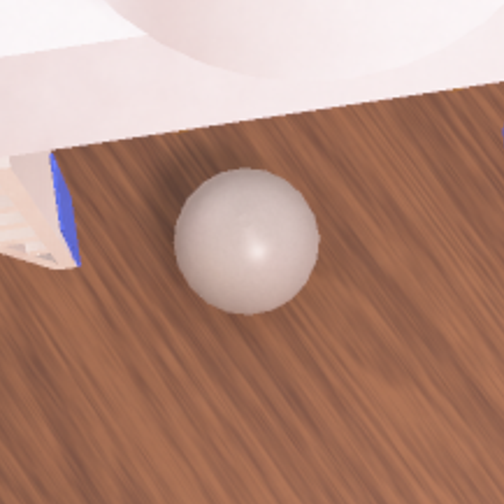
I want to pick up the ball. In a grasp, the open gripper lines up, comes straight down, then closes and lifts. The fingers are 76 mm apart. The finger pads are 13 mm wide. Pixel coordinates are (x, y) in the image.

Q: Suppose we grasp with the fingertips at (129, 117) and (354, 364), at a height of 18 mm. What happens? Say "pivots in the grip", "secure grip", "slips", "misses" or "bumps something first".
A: secure grip
